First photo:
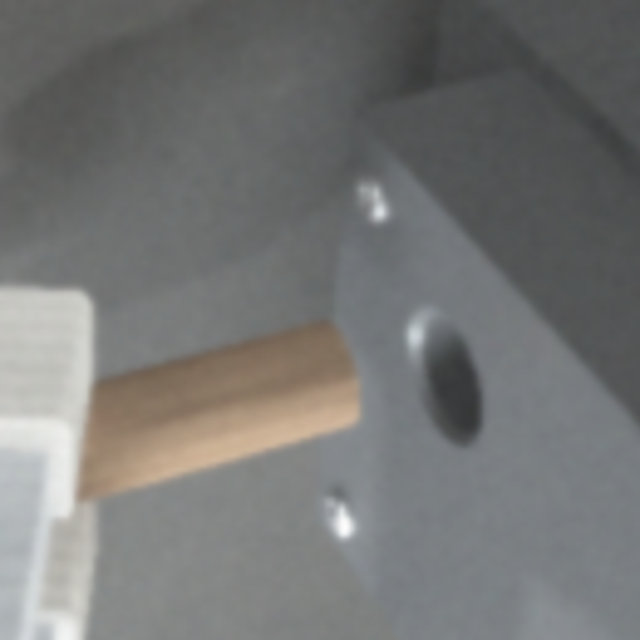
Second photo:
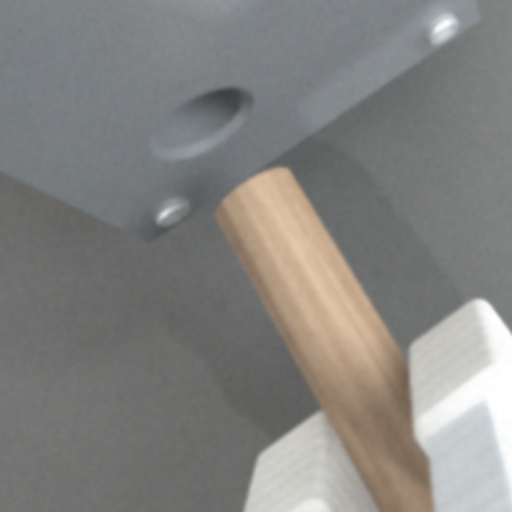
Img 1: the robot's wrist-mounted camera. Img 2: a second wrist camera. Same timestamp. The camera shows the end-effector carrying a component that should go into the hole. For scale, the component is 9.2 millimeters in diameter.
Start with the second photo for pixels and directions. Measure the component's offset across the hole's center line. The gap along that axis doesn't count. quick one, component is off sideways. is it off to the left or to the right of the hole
to the right
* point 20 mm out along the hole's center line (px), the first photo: [237, 447]
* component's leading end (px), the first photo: [337, 372]
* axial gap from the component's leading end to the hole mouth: 7.9 mm
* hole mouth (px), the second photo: [202, 124]
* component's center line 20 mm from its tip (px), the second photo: [351, 362]
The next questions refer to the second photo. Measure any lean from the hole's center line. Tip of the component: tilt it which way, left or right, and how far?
2° to the right
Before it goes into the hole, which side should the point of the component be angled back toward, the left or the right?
It should be angled back toward the right.
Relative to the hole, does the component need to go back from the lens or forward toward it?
Forward toward the lens, 4.6 mm.
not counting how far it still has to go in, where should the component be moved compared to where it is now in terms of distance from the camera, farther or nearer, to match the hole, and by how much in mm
nearer, 4.6 mm
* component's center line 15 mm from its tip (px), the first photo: [175, 417]
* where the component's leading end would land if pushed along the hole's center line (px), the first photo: [415, 346]
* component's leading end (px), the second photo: [253, 193]
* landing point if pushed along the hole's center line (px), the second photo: [221, 135]
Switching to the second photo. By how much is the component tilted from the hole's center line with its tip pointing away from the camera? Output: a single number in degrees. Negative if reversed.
-4
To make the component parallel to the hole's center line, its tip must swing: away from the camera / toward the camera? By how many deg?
away, 4°
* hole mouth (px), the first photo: [444, 377]
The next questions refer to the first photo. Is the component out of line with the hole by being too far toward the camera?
No
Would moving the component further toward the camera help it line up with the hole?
Yes
